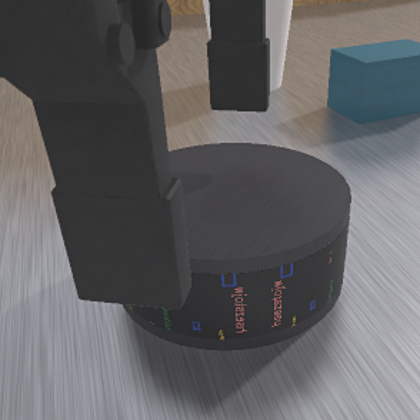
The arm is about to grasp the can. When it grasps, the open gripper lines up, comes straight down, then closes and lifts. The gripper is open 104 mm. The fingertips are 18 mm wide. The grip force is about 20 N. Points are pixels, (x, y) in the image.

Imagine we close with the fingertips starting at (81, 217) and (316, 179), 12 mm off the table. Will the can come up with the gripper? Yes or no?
No
